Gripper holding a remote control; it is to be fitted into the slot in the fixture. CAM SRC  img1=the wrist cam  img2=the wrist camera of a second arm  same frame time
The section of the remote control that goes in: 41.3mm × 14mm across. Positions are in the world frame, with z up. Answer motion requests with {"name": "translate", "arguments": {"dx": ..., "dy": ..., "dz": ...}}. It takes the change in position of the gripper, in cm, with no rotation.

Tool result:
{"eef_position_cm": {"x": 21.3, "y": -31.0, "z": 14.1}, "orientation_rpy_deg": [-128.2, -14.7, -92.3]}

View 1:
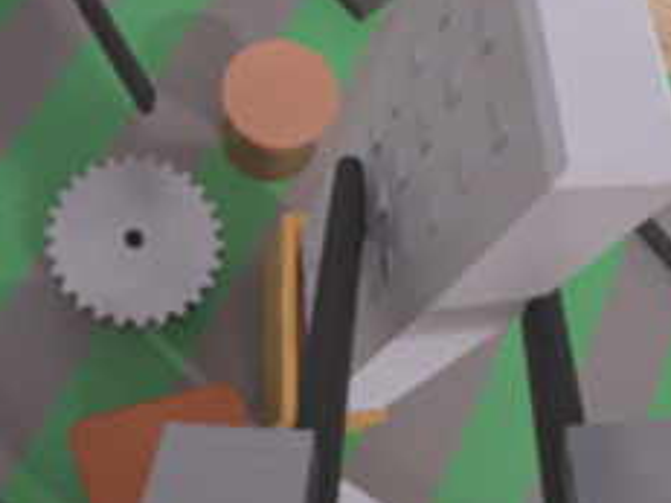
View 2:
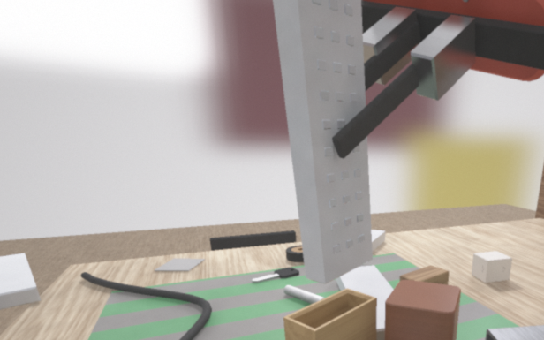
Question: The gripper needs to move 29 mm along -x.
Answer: {"name": "translate", "arguments": {"dx": -2.9, "dy": 0.0, "dz": 0.0}}
